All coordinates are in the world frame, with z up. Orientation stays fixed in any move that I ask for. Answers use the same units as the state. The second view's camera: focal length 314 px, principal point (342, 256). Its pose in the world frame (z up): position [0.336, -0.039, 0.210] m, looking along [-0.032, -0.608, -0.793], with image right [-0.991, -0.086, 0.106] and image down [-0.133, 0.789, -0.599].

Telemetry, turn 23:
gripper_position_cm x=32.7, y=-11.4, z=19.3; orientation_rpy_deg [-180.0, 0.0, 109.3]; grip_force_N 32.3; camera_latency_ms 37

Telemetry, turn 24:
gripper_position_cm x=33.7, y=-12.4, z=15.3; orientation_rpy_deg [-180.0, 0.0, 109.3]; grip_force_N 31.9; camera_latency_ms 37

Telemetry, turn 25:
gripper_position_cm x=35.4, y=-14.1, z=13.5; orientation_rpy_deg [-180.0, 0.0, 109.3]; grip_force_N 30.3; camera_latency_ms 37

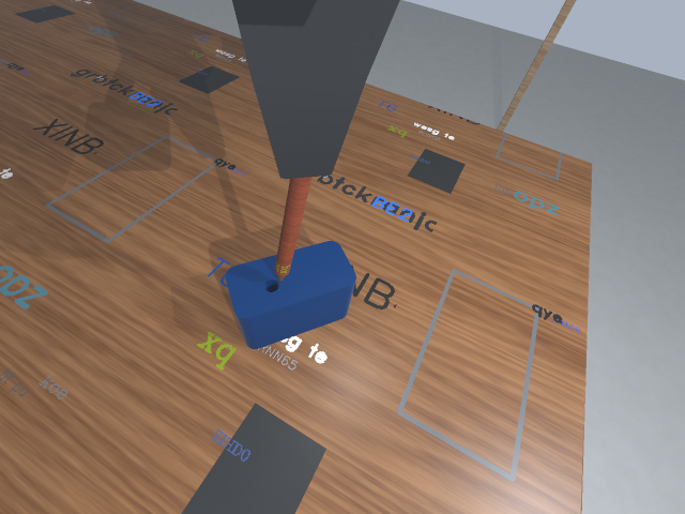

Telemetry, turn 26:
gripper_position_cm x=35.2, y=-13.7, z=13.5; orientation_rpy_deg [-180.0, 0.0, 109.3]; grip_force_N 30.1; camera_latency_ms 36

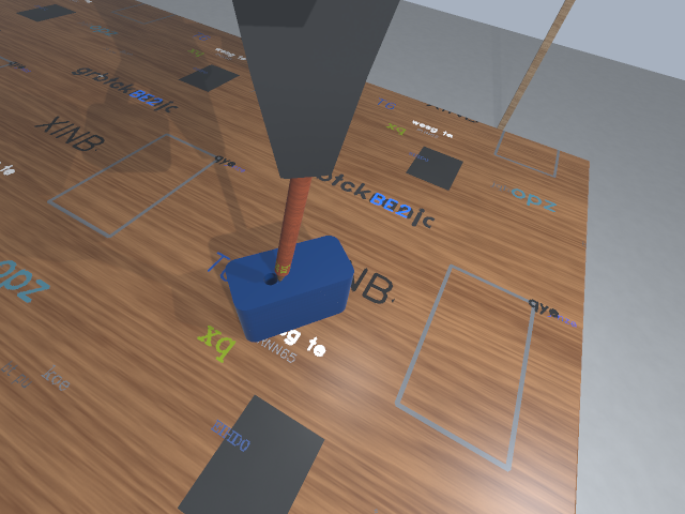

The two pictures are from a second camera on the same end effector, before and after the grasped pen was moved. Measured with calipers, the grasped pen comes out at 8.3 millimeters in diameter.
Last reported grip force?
30.1 N
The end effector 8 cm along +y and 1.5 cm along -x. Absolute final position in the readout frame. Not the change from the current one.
x=33.7, y=-5.7, z=13.5
